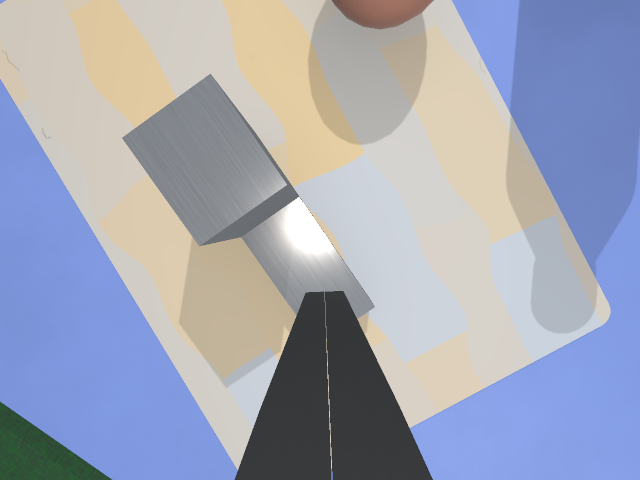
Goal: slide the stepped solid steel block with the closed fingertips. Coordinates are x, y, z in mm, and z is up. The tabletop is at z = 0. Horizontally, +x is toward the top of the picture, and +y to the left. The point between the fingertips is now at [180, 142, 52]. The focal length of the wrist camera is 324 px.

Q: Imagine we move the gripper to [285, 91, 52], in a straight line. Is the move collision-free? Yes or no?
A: Yes
